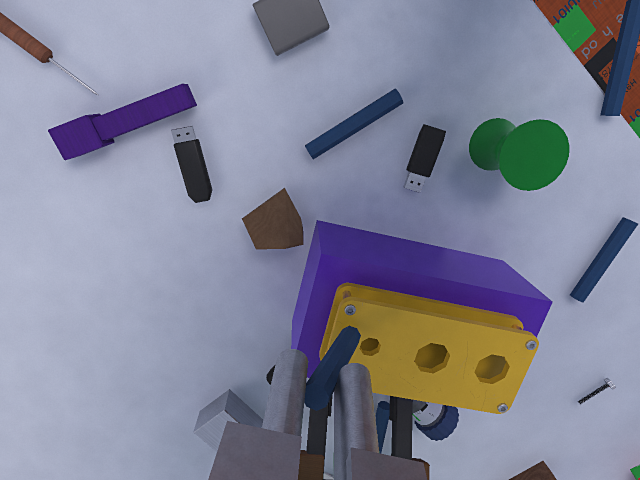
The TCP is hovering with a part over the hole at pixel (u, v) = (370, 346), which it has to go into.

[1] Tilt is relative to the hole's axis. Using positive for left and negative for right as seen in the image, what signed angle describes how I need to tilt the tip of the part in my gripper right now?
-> 15°
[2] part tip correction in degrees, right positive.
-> -15
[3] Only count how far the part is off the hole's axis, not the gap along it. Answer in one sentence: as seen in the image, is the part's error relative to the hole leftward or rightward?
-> Its error is leftward.
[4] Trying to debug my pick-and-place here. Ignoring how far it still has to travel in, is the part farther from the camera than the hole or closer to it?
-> Closer
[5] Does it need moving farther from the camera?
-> Yes.
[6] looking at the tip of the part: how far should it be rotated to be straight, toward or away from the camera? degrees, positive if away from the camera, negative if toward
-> -15°
